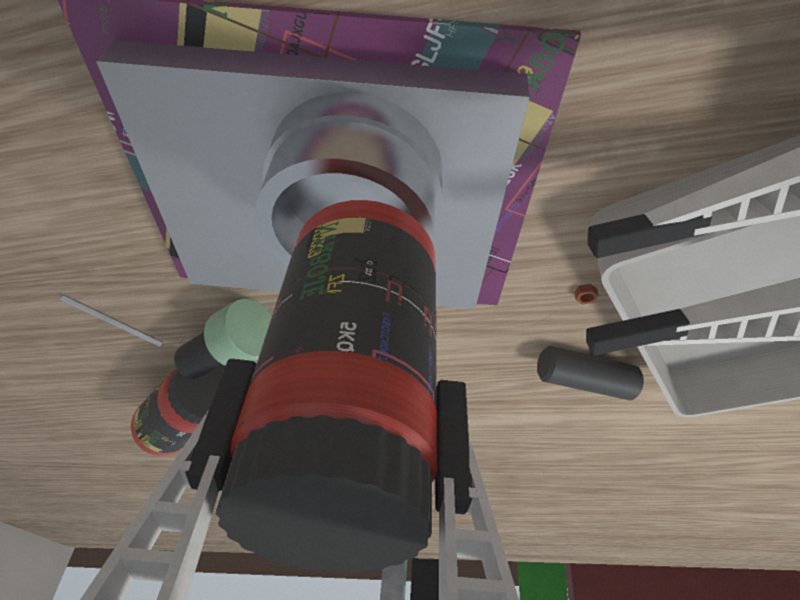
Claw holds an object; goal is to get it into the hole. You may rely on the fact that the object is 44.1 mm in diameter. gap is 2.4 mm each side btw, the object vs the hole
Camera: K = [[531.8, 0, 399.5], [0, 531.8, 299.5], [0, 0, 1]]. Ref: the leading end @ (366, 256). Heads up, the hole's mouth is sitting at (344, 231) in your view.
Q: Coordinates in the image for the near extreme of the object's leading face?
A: (376, 203)

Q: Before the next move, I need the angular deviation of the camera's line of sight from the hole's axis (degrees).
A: 46°

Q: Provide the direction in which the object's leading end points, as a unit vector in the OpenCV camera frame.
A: [0.05, -0.67, 0.74]

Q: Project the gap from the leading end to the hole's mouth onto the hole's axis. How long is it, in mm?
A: 12 mm

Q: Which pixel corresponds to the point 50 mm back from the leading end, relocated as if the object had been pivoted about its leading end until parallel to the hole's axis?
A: (343, 398)

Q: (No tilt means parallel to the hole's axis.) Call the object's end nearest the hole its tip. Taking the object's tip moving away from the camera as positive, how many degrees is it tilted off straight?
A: 10°

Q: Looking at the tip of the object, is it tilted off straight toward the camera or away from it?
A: Away

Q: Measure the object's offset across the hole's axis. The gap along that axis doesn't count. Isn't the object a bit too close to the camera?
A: Yes

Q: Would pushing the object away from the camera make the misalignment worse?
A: No
